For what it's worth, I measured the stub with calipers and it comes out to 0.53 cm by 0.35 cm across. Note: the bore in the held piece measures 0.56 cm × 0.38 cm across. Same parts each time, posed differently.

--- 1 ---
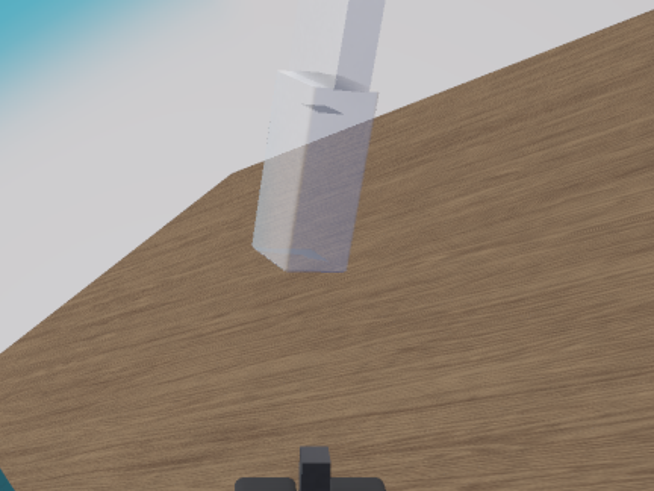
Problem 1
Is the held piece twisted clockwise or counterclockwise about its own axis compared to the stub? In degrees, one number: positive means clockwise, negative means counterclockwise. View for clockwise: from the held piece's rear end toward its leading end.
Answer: -23
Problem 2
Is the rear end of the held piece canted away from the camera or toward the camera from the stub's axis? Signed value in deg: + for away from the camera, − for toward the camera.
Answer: 0
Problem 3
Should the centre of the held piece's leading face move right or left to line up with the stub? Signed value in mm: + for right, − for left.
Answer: 2.8
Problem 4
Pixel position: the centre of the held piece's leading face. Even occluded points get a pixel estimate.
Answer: (298, 260)
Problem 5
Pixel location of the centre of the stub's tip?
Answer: (315, 454)

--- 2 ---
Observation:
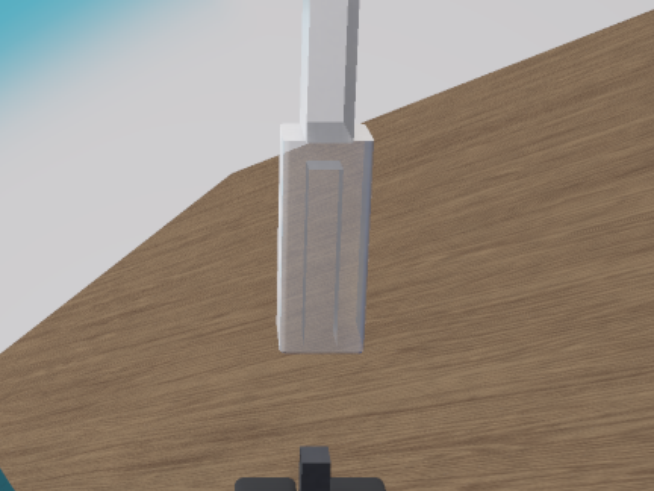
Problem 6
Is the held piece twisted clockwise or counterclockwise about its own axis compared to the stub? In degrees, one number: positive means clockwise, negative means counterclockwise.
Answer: 0
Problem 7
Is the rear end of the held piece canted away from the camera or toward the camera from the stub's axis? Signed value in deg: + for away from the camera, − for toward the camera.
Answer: 0
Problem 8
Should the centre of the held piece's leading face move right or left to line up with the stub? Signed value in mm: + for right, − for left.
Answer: 0.0
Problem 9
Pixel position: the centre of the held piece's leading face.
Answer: (318, 338)
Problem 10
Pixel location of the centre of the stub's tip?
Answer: (315, 454)
